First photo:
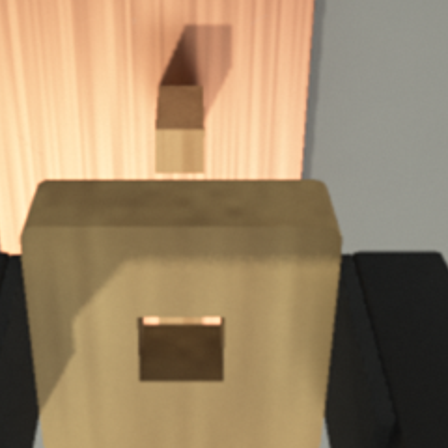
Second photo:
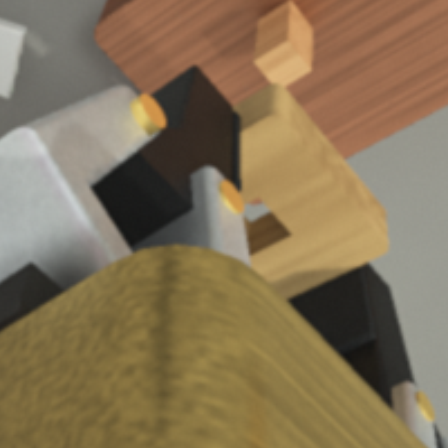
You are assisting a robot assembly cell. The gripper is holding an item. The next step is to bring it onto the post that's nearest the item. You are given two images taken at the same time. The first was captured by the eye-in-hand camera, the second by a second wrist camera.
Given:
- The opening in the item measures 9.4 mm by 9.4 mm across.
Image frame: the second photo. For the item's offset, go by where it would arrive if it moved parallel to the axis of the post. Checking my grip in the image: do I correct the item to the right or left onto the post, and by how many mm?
Right, 2.9 mm

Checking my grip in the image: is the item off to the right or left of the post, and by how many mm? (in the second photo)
Left, 2.9 mm

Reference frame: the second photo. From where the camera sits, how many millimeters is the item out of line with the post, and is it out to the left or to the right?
2.9 mm, to the left

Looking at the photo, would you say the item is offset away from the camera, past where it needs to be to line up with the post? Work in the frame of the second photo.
Yes

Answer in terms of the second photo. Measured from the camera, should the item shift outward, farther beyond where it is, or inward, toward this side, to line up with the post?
Inward

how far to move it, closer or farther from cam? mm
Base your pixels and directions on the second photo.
closer, 1.6 mm
